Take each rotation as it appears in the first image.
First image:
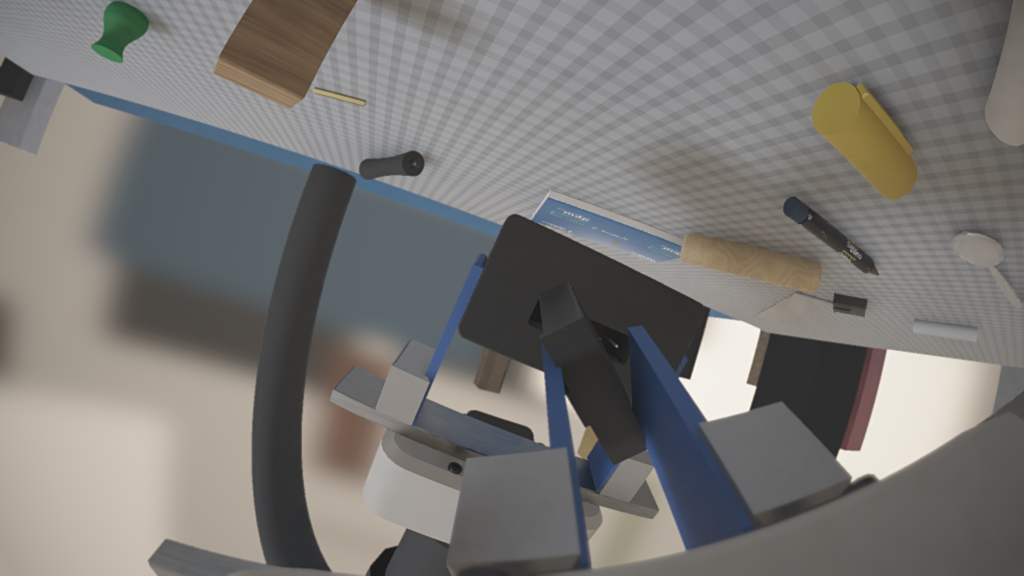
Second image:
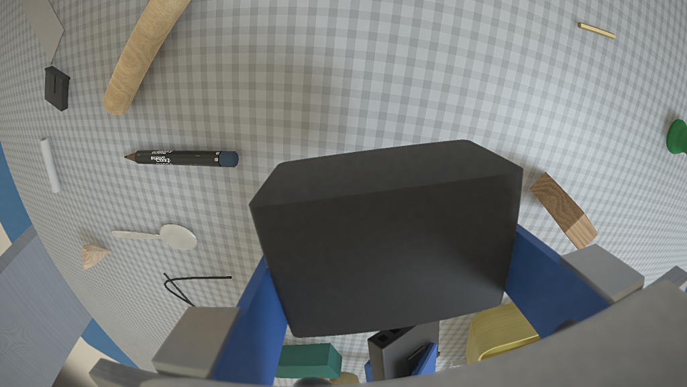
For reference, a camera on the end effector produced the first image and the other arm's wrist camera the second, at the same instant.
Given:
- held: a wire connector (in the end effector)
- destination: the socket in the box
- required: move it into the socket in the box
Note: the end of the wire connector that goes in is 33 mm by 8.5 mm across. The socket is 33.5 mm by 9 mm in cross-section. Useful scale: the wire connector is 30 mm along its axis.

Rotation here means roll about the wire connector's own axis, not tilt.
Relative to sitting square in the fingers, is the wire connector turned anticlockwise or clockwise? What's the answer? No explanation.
Anticlockwise
